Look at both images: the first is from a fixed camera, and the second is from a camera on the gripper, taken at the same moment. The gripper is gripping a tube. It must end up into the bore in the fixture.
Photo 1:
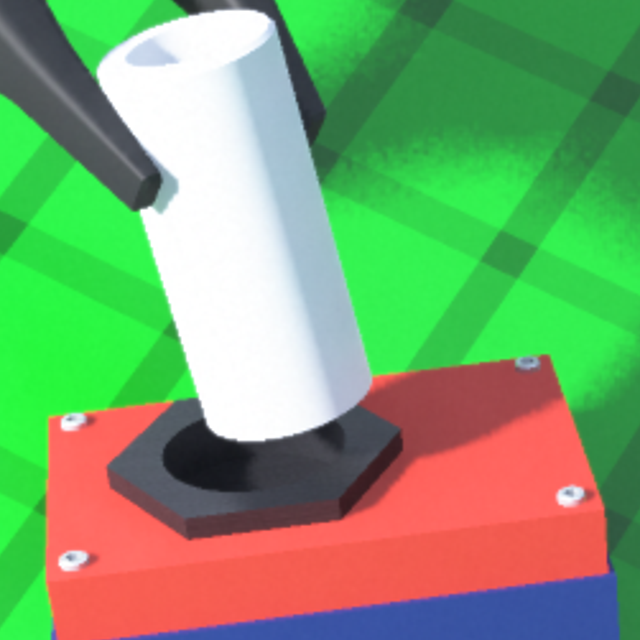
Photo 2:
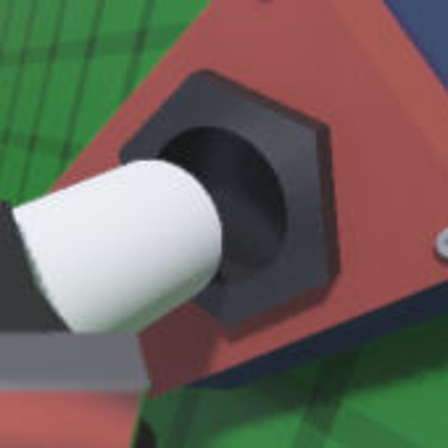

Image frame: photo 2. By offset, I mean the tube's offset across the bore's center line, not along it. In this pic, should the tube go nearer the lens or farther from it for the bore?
Nearer

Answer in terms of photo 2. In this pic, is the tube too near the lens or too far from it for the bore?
Too far

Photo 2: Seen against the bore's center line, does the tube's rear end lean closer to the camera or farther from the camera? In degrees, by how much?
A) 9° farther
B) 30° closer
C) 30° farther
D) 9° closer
D
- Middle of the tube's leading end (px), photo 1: (289, 398)
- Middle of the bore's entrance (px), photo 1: (254, 447)
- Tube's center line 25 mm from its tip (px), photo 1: (255, 282)
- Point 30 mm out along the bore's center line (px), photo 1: (234, 309)
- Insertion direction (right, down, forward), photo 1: [0.07, 0.81, 0.58]
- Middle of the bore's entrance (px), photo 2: (211, 208)
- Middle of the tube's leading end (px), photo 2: (153, 233)
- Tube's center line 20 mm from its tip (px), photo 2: (100, 261)
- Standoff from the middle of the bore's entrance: 10.7 mm
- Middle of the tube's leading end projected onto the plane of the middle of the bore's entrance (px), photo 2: (184, 218)
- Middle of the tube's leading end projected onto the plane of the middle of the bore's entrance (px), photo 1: (295, 446)
